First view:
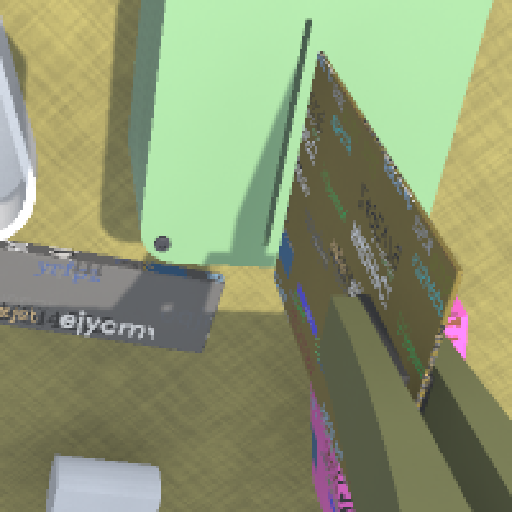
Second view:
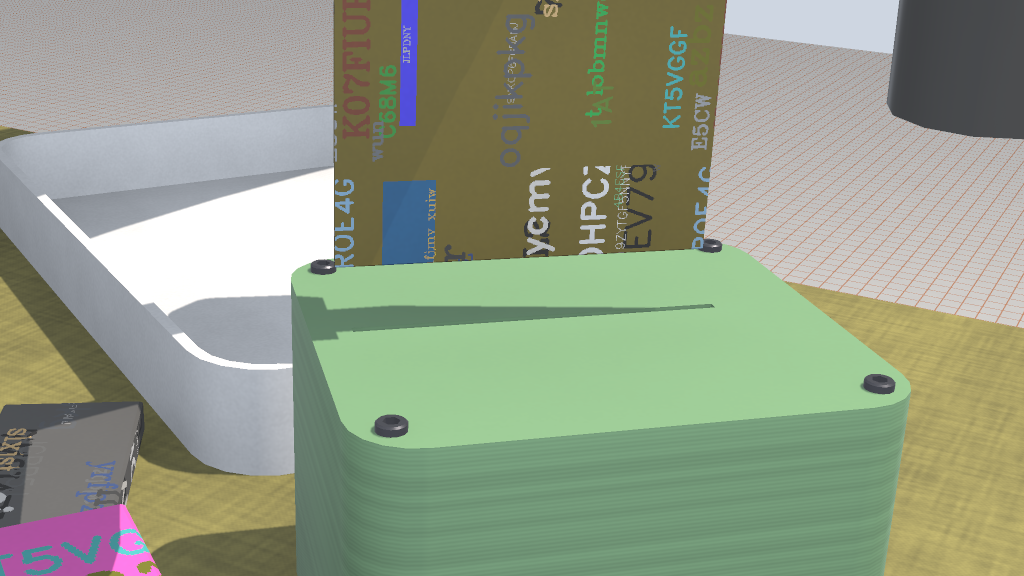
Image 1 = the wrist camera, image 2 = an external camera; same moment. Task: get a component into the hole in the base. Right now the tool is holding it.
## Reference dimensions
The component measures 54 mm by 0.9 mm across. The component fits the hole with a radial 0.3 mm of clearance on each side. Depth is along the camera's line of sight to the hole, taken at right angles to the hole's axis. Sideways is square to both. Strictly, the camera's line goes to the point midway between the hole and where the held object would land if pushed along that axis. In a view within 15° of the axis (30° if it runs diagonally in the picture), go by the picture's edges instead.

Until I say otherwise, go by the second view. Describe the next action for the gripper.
Move the component 2.5 mm to the right and 1.8 mm away from the viewer. Then push it straight in.
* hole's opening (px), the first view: (286, 140)
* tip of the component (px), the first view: (296, 171)
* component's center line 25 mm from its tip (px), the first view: (321, 227)
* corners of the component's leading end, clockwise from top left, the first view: (317, 57), (321, 57), (277, 271), (274, 271)
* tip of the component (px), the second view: (524, 257)
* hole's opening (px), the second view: (539, 317)
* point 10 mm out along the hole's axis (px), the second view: (542, 252)
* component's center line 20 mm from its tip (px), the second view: (531, 119)
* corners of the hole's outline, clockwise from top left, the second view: (357, 327), (706, 304), (710, 307), (358, 331)
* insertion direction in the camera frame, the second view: [-0.04, 0.94, 0.35]
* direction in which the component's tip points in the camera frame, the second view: [-0.04, 0.93, 0.36]
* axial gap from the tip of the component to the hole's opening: 9.7 mm
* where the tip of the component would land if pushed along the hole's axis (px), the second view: (521, 321)
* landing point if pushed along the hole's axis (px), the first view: (288, 152)
